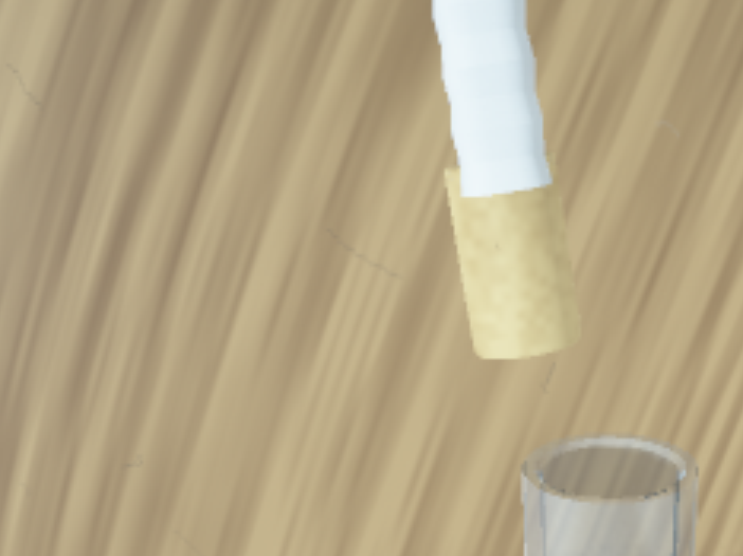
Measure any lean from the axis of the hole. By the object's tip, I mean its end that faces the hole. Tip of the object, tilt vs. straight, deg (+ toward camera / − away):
6°

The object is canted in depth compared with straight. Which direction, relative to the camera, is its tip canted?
Toward the camera

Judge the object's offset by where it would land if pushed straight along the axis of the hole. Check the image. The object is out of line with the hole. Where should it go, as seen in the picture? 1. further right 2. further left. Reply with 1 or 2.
1

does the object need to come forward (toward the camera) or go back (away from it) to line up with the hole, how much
forward, 26.3 mm

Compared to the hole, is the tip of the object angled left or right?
Right.
